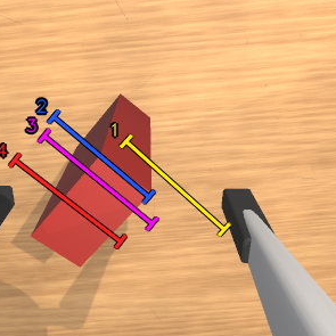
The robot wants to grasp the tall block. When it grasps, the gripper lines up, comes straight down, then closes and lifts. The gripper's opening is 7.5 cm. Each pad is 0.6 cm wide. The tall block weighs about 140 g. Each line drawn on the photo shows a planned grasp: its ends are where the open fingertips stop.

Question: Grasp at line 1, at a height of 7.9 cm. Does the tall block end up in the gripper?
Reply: No.
